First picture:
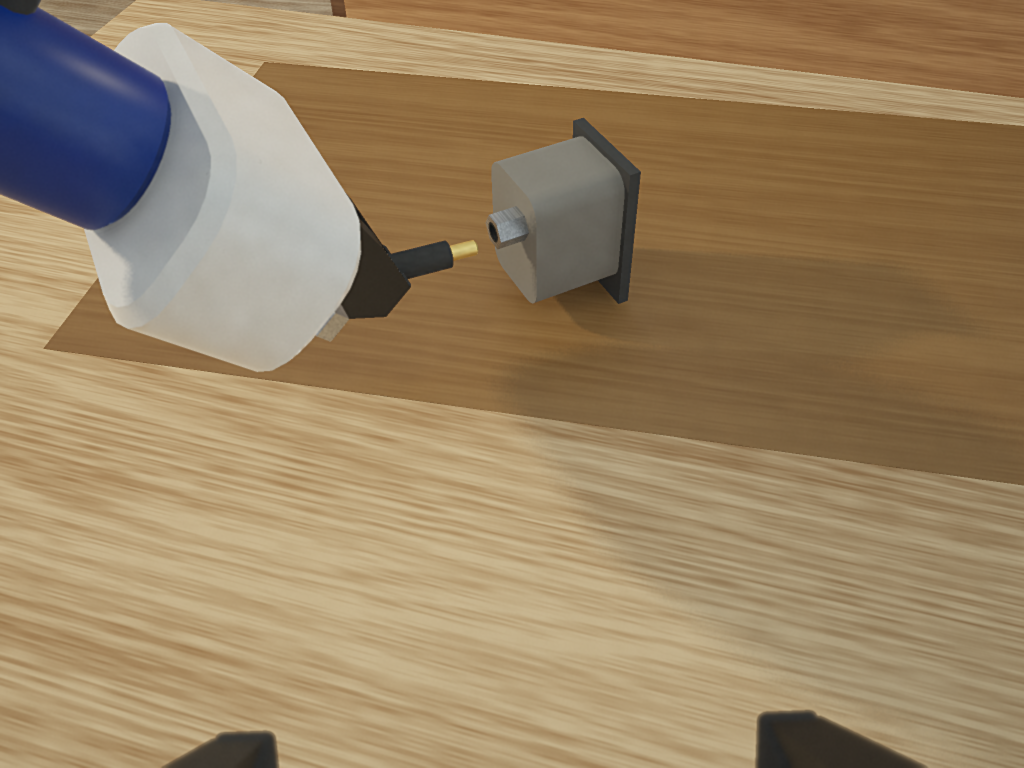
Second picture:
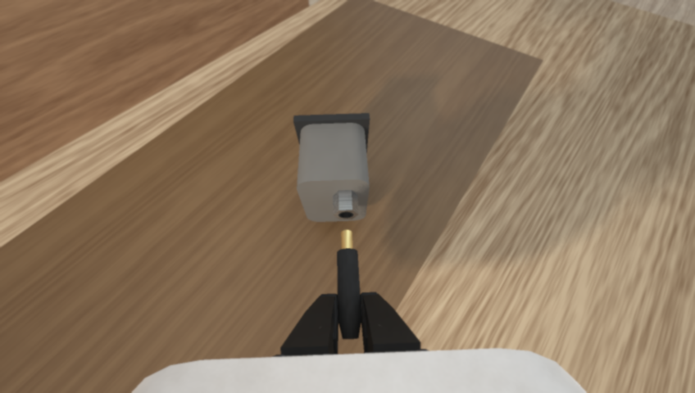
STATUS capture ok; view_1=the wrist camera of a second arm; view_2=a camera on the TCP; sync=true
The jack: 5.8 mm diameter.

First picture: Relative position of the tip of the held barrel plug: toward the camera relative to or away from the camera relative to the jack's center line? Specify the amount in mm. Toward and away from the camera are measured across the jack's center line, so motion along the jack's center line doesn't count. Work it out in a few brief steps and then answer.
The first picture: tip at [476, 247], jack at [493, 232]
The second picture: tip at [346, 231], jack at [345, 215]
Let g be the gap along the axis, d the offset away from the first picture's camera, and s the offset downward in the first picture
s ≈ 3.0 mm
In the first picture it looks 7.4 mm out along the axis: 0.95 g + 0.33 d = 7.4
In the second picture it looks 0.1 mm across the axis (right is positive): -0.76 d + 0.65 s = 0.1
Solving: g = 6.9 mm, d = 2.4 mm
Final answer: away, 2.4 mm
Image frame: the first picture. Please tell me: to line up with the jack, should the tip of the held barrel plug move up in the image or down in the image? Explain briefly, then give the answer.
Tip at [476, 247], jack at [493, 232]
Gap along the axis ≈ 7.0 mm
Pushed straight in, it lands at [493, 241]
Its miss has a component of 8.6 px down in the image
Scale that way ≈ 2.84 px/mm
Offset = 8.6 / 2.84 = 3.0 mm
Final answer: up
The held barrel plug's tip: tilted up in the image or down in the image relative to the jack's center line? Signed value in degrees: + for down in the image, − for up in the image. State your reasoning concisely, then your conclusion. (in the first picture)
Tip at [476, 247]
20 mm back along its center line: [424, 260]
If it were straight, that would be at [424, 264]
The difference has a component of 3.9 px up in the image
At about 2.9 px/mm, that's 3.9 / 2.9 = 1.3 mm
Its tail end leans asin(1.3 / 20) = 4° that way, so its tip points down in the image
Final answer: +4
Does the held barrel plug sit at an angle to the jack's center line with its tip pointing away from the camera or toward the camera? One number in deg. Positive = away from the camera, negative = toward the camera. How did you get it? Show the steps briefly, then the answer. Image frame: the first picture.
If it were straight, the held barrel plug would be seen about 72° from end-on
It's seen about 69° from end-on
Its tail end leans 72 - 69 = 3° toward the camera, so its tip points away from the camera
Final answer: +3
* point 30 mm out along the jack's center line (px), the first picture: [415, 258]
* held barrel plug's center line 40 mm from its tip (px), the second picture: [349, 319]
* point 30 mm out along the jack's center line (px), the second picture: [348, 277]
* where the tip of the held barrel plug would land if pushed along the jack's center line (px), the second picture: [346, 218]
